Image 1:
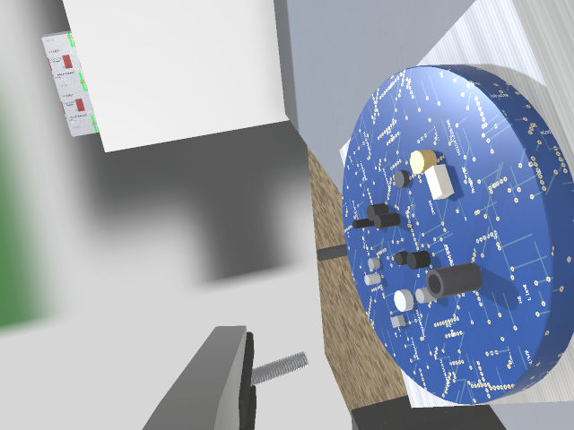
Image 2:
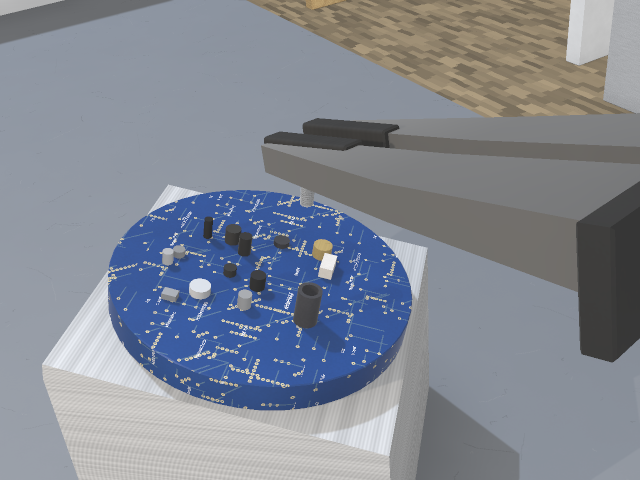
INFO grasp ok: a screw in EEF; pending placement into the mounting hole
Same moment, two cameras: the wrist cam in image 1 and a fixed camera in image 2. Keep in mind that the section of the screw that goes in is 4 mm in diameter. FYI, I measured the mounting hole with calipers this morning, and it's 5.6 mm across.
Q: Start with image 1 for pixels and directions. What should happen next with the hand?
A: Tilt the screw's tail end 6° up in the image and 3° closer to the camera, pivoting on its tip. Move the screw 11.5 mm up in the image and 3.5 mm closer to the camera. Then slide it straight in.
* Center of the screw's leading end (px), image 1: x=305, y=358
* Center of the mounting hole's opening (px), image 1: x=434, y=284
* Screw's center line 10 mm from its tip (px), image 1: x=268, y=371
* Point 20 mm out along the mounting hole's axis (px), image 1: x=370, y=296
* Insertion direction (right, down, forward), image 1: [0.93, -0.12, 0.36]
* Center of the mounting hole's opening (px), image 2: x=310, y=290
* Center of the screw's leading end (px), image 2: x=306, y=203
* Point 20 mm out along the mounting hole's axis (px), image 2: x=319, y=240
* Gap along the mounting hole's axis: 40.1 mm
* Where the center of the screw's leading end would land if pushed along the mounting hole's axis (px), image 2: x=289, y=308
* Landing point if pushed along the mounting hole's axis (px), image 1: x=438, y=327
